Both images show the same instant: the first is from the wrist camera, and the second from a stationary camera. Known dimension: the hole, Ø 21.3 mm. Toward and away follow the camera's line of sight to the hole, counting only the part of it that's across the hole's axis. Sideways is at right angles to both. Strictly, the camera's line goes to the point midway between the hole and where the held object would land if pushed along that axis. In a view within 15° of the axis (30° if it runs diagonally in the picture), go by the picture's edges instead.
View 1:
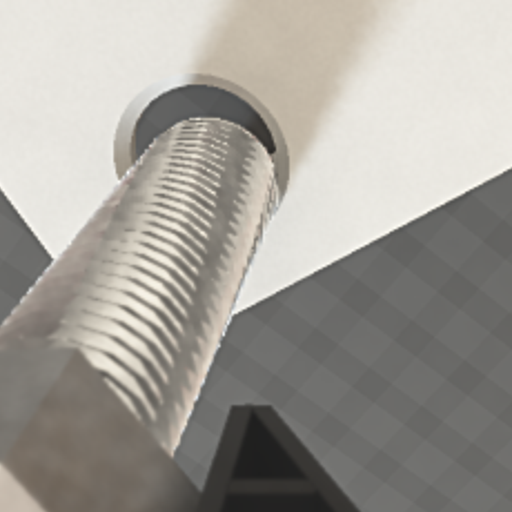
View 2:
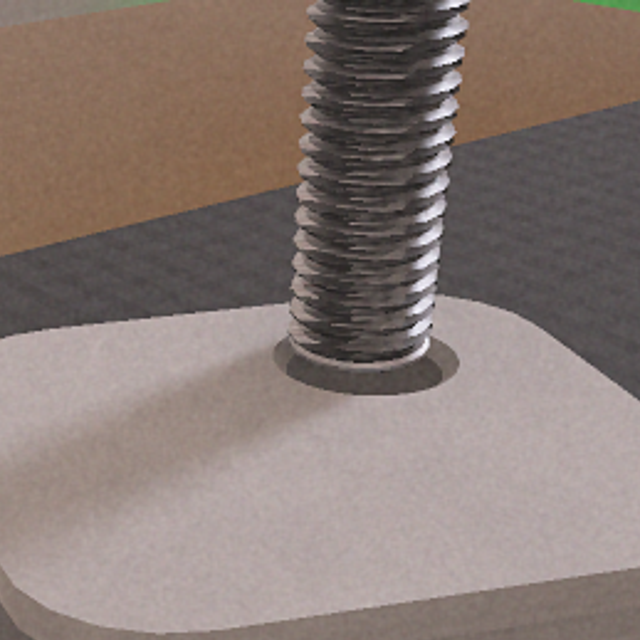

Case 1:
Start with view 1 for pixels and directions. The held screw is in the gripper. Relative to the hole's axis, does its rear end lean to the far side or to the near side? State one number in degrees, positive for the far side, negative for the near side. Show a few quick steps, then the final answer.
If it were straight, the held screw would be seen about 21° from end-on
It's seen about 19° from end-on
Its rear end leans 21 - 19 = 2° to the near side, so its tip points to the far side
=> -2

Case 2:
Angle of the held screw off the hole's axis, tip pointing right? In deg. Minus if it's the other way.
+1

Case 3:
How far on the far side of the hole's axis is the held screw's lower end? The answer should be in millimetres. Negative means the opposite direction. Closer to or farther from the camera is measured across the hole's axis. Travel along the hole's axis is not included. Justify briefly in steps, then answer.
View 1: tip at (212, 182), hole at (201, 162)
View 2: tip at (357, 345), hole at (365, 357)
Let g be the gap along the axis, d the offset away from view 1's camera, and s the offset to the right in view 1
s ≈ 2.6 mm
In view 1 it looks 1.7 mm out along the axis: 0.35 g + 0.94 d - 0.02 s = 1.7
In view 2 it looks 1.6 mm out along the axis: 0.92 g + 0.32 d + 0.23 s = 1.6
Solving: g = 0.5 mm, d = 1.7 mm
=> +1.7
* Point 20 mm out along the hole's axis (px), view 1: (175, 209)
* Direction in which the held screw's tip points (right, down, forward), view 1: [0.00, -0.46, 0.89]
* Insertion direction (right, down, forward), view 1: [0.00, -0.49, 0.87]
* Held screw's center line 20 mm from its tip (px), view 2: (370, 205)
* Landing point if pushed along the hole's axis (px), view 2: (357, 348)
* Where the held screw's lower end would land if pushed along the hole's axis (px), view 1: (212, 181)
